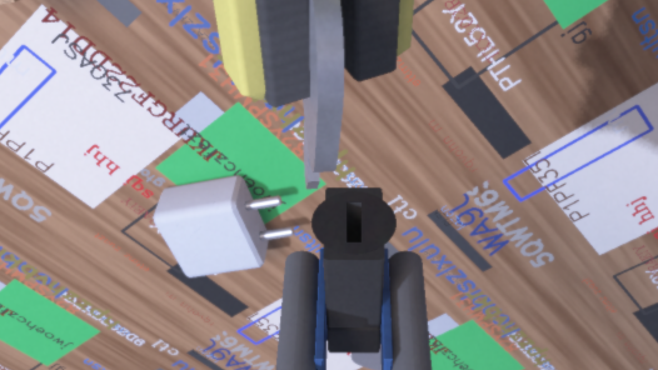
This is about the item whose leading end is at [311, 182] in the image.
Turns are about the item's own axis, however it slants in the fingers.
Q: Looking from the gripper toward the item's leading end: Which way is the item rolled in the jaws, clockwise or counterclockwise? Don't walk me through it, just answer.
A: Clockwise
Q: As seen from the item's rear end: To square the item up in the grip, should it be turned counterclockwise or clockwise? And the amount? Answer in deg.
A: Counterclockwise, 19 deg
